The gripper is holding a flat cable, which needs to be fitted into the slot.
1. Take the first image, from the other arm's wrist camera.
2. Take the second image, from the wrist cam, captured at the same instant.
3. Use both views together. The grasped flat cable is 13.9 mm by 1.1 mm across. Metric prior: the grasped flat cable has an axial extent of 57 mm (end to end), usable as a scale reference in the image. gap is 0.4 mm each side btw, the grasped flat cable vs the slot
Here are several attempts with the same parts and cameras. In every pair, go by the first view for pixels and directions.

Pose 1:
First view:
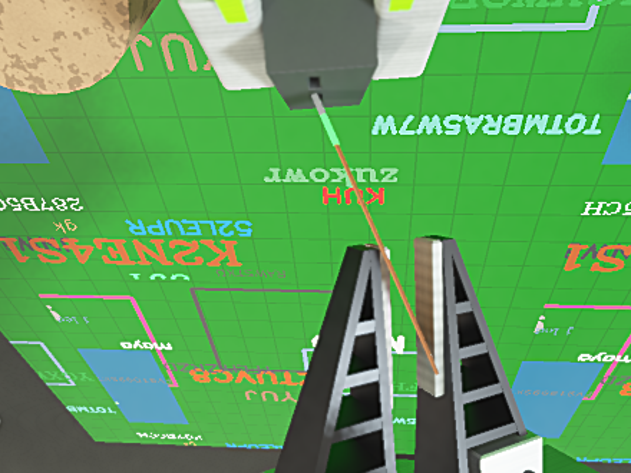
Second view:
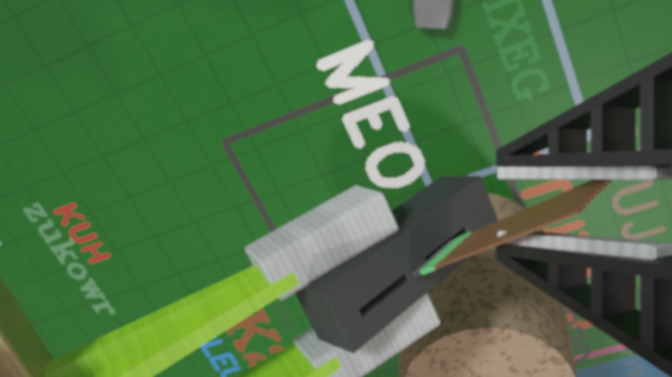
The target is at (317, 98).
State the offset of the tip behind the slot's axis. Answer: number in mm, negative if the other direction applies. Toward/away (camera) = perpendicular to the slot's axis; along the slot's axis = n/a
-6.0

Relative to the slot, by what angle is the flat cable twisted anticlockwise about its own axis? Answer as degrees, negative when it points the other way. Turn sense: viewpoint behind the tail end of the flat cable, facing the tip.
+2

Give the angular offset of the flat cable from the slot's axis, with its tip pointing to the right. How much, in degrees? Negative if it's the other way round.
-20

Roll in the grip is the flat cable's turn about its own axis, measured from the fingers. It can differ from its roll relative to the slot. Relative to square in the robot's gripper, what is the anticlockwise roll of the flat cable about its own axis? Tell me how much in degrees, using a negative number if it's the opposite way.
+32

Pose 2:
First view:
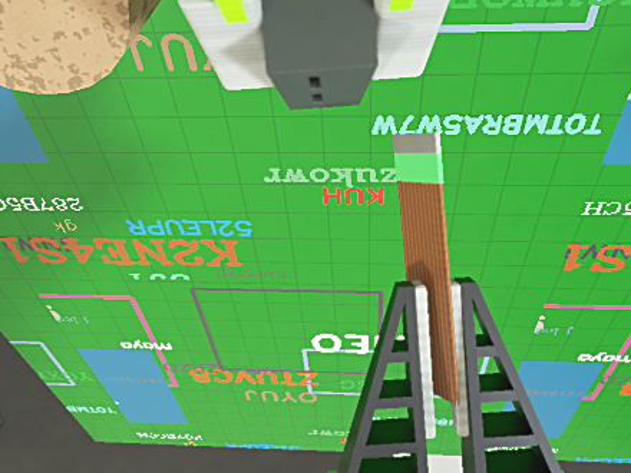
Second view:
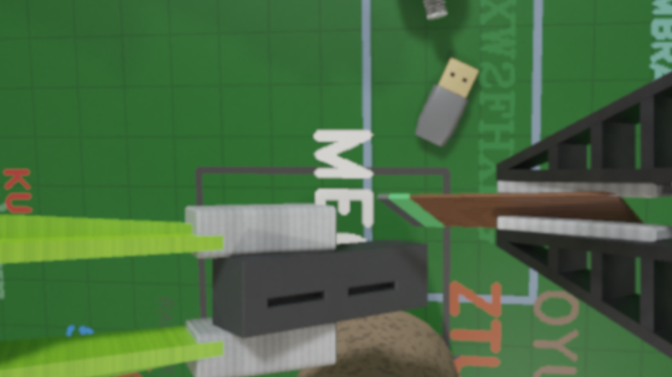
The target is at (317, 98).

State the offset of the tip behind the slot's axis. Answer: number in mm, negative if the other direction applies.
+1.6

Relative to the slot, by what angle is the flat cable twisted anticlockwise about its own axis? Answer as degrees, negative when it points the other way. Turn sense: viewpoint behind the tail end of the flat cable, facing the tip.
-30

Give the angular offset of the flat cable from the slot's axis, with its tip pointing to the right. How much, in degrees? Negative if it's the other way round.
-2

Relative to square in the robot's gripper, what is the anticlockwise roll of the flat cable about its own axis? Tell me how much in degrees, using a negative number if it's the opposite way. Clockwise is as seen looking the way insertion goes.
-30

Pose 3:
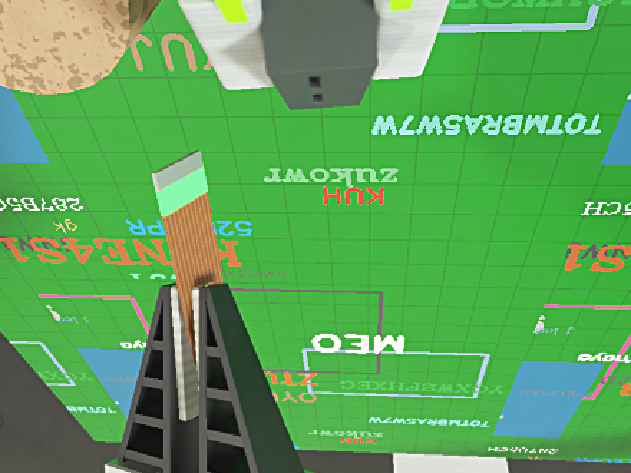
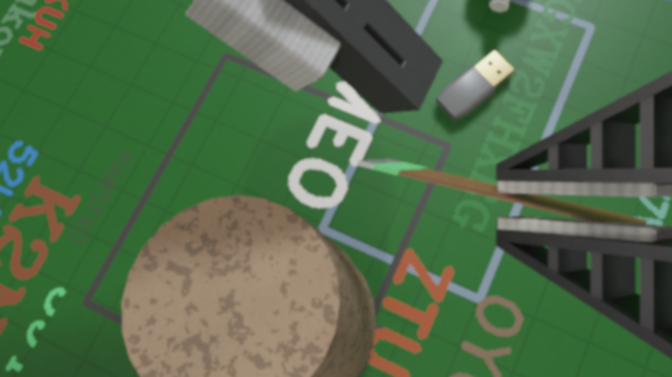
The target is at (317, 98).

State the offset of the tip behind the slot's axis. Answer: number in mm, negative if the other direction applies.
+9.4

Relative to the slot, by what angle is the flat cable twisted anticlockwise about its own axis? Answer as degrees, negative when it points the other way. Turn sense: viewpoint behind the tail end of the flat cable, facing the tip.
+32

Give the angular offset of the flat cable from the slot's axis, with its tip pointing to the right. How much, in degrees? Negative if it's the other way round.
-4

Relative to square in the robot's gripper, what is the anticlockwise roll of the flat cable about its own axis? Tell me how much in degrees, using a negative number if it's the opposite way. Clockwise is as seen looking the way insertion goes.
+2
